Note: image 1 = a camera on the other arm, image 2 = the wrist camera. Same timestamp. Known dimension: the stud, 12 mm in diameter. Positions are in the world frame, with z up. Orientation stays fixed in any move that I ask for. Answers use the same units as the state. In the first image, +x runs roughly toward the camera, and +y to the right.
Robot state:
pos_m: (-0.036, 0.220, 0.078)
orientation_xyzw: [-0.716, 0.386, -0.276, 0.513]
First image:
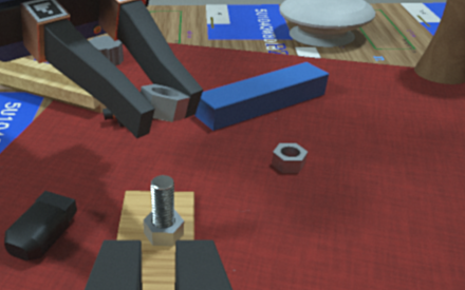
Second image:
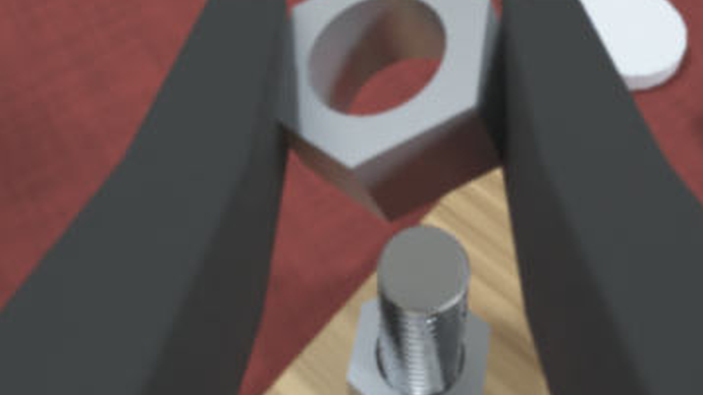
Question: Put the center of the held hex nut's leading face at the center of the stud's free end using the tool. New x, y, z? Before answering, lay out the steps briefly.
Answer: Now at (-0.036, 0.220, 0.078)
Move by (0.004, 0.000, -0.036)
x: -0.036 + 0.004 = -0.032
y: 0.220 + 0.000 = 0.220
z: 0.078 - 0.036 = 0.042
So: (-0.032, 0.220, 0.042)

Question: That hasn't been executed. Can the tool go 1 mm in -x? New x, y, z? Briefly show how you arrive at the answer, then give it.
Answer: Now at (-0.036, 0.220, 0.078)
Move by (-0.001, 0.000, 0.000)
x: -0.036 - 0.001 = -0.037
y: 0.220 + 0.000 = 0.220
z: 0.078 + 0.000 = 0.078
So: (-0.037, 0.220, 0.078)
